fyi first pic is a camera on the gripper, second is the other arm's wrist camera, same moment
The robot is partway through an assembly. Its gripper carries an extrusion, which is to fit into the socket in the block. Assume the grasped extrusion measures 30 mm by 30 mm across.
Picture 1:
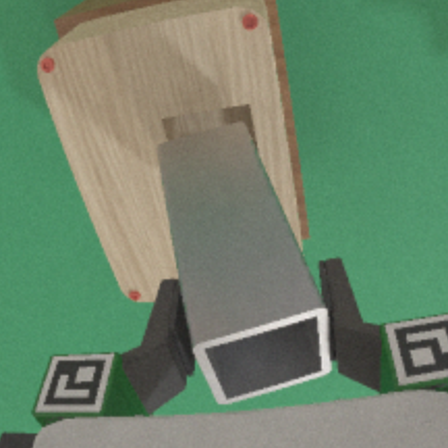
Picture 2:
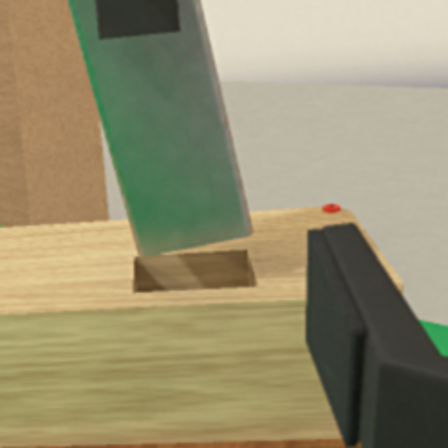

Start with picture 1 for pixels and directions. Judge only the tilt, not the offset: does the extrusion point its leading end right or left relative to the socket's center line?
left

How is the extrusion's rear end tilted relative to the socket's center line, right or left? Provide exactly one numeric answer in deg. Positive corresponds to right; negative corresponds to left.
15

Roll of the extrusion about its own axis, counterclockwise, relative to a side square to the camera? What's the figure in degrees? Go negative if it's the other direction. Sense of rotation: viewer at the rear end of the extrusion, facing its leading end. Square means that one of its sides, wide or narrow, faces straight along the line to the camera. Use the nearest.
-2

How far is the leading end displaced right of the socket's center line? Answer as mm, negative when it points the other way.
-0.7

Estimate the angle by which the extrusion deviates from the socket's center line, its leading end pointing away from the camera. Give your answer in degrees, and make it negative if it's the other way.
-4
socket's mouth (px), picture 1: [213, 150]
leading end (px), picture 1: [209, 168]
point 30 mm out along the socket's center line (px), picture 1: [207, 195]
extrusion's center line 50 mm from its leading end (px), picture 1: [242, 277]
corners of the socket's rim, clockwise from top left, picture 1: [161, 118], [249, 104], [263, 181], [182, 193]
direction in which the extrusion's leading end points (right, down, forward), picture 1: [-0.24, -0.63, 0.74]
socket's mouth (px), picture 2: [192, 270]
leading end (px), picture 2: [191, 219]
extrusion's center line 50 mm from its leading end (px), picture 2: [148, 48]
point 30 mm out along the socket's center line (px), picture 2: [183, 162]
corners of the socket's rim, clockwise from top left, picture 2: [134, 256], [246, 249], [258, 286], [132, 293]
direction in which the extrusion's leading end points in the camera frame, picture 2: [0.29, 0.89, 0.36]
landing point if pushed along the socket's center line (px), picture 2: [195, 269]
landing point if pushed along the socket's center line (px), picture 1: [212, 149]

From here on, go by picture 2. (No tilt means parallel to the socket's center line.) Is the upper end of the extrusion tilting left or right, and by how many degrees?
Left, 8 degrees

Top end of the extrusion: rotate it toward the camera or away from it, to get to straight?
Away

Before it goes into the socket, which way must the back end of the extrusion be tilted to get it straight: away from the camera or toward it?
The back end must be tilted 13° away from the camera.
